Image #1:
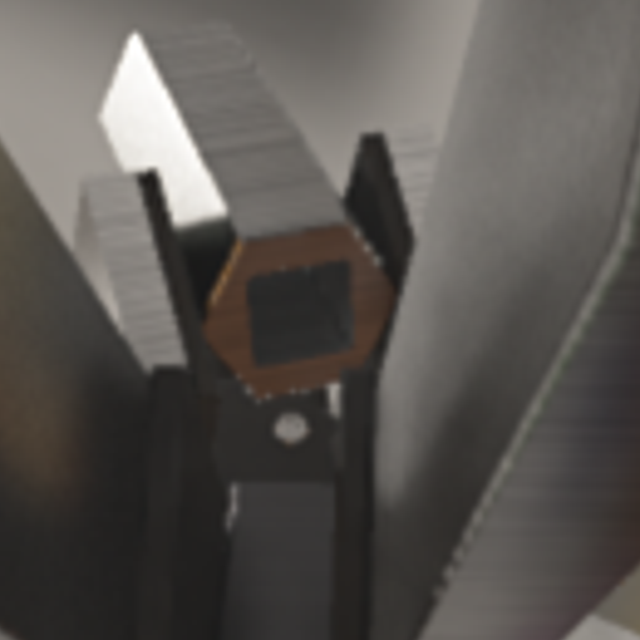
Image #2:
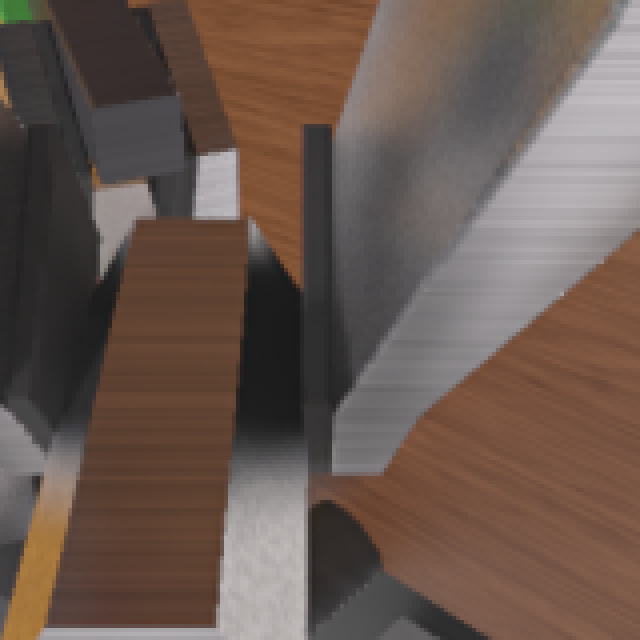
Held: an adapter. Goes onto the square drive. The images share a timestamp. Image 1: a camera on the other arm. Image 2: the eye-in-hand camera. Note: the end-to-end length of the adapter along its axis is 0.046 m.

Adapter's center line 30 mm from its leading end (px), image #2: (166, 539)
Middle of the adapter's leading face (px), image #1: (301, 314)
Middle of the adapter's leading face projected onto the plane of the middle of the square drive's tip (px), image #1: (278, 530)
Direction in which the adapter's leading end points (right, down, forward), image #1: [0.34, 0.66, -0.67]
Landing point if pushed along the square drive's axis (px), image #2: (125, 140)
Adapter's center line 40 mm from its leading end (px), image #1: (200, 125)
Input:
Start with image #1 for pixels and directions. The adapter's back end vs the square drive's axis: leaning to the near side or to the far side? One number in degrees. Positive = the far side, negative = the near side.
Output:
7
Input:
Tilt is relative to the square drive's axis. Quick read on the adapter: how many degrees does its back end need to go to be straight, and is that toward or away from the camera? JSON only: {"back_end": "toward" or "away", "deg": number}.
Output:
{"back_end": "toward", "deg": 7}
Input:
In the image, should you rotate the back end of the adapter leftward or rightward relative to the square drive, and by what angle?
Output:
Rightward, 19°
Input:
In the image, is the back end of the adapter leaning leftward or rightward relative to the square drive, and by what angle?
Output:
Leftward, 19°
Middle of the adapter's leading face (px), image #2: (198, 298)
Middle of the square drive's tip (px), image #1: (297, 527)
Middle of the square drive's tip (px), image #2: (139, 140)
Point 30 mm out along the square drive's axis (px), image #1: (318, 301)
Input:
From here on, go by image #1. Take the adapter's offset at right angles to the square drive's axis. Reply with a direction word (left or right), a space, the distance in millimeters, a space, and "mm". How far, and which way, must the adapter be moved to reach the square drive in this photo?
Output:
right 1.4 mm
